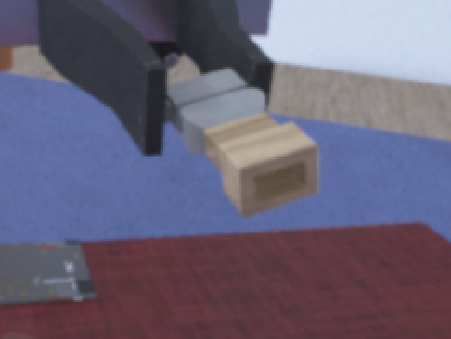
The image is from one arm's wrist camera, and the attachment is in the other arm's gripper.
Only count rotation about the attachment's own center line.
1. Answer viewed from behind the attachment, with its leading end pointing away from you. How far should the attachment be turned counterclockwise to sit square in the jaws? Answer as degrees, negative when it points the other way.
11.4
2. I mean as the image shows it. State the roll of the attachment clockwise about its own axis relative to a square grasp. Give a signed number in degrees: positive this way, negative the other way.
-11.4
